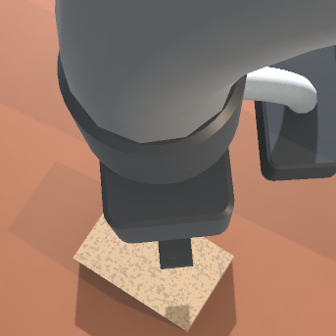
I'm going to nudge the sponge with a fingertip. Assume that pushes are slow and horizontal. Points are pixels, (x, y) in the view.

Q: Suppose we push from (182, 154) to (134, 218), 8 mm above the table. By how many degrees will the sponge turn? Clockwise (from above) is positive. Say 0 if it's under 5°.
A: -19

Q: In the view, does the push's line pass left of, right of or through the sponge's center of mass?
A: Left of it

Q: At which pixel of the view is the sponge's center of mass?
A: (154, 259)
